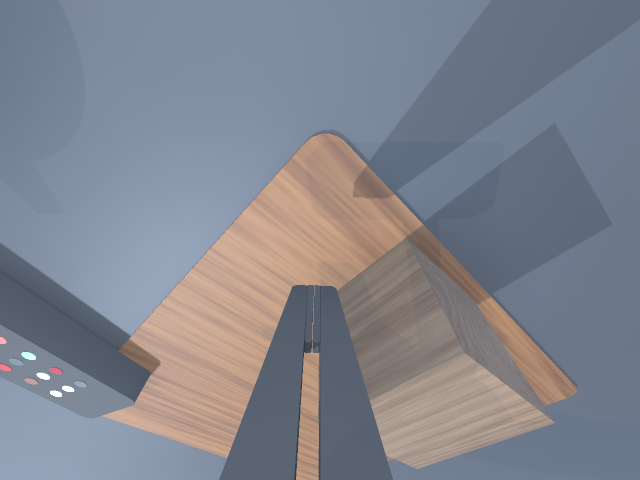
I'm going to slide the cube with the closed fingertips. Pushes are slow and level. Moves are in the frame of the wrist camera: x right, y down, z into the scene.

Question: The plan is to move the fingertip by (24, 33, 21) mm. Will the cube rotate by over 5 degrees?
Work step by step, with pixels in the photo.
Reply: The push goes from (314, 290) to (366, 353).
In the photo, it goes mostly down.
The center of mass is at (411, 350). Projected to the push's height, it's at (413, 355).
The push's line passes left of the center of mass.
Pushing down, left of the center of mass, turns it counterclockwise.
Answer: Yes.
